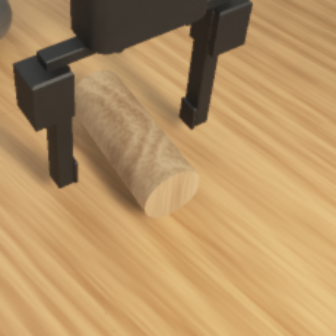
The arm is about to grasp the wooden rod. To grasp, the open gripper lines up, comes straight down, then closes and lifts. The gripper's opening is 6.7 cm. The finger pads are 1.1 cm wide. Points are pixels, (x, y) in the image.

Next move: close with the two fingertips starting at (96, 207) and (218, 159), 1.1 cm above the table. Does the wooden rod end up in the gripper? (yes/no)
yes
